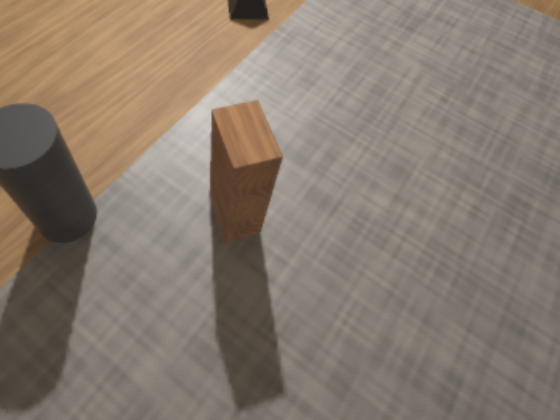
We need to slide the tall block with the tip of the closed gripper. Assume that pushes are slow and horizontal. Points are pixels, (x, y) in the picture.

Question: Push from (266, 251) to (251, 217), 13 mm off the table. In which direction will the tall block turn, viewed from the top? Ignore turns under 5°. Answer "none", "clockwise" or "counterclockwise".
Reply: counterclockwise
